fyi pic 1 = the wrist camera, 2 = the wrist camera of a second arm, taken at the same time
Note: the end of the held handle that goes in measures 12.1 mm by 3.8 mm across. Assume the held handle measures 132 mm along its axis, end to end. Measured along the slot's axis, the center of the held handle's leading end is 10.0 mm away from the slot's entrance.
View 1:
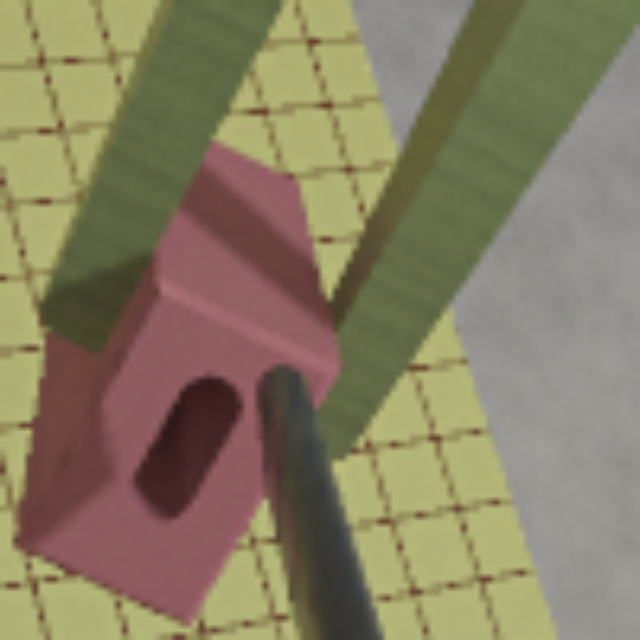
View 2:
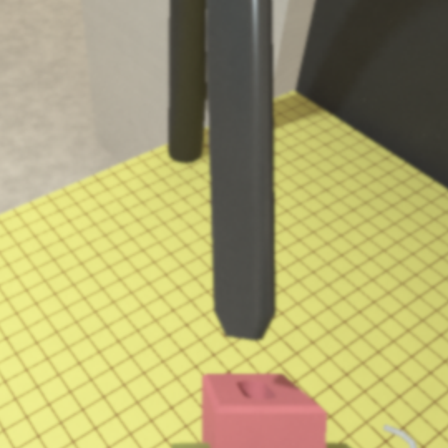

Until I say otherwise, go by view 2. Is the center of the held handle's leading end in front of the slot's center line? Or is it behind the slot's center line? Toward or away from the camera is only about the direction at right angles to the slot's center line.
in front
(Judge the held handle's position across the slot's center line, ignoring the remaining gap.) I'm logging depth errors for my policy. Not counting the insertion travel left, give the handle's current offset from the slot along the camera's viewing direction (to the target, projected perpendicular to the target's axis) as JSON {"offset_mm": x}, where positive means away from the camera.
{"offset_mm": -9}
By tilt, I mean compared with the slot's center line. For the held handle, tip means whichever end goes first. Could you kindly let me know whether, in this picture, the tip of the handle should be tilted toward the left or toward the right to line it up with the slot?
The tip should be tilted toward the left.
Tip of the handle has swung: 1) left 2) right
2
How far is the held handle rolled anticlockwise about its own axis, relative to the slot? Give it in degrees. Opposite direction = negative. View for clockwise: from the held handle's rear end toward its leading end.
34.0
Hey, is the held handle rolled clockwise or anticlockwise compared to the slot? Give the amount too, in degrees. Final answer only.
anticlockwise, 34.0°
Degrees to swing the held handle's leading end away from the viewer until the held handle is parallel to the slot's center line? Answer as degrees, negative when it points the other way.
-1.4
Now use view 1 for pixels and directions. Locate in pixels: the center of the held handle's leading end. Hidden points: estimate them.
(281, 422)
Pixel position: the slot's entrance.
(185, 449)
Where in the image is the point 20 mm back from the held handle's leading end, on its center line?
(310, 533)
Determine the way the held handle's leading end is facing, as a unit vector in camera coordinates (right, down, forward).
[0.01, -0.42, 0.91]
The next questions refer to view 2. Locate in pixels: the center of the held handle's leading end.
(243, 337)
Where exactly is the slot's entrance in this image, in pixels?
(255, 389)
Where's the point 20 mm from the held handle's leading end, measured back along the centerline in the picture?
(241, 203)
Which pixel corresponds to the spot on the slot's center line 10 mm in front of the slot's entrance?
(256, 331)
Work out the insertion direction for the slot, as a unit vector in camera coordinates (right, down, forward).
[0.00, 0.99, 0.11]
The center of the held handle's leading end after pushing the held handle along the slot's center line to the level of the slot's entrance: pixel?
(242, 402)
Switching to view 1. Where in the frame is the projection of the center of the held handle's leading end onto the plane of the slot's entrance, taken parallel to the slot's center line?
(275, 377)
